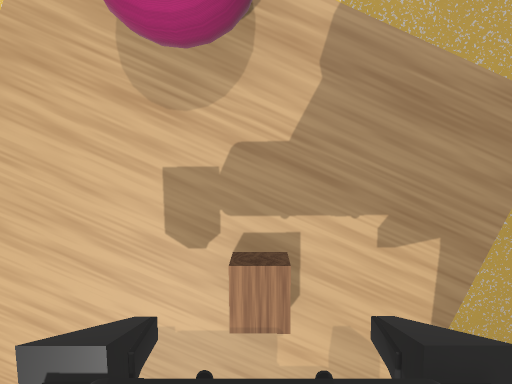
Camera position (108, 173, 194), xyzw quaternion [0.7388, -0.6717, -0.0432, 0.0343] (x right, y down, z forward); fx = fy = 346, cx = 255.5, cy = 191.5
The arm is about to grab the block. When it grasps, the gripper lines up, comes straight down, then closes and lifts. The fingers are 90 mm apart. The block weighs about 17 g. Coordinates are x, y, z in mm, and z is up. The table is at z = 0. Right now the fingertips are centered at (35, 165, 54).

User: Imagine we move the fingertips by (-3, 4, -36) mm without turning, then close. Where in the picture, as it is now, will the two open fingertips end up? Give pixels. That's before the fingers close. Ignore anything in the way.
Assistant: (171, 298) and (341, 298)

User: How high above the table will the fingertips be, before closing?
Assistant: 18 mm

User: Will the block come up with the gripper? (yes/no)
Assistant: yes

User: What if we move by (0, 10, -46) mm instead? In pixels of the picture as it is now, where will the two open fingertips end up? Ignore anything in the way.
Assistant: (164, 284) and (326, 284)

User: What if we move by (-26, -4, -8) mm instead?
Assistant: (168, 373) and (366, 374)
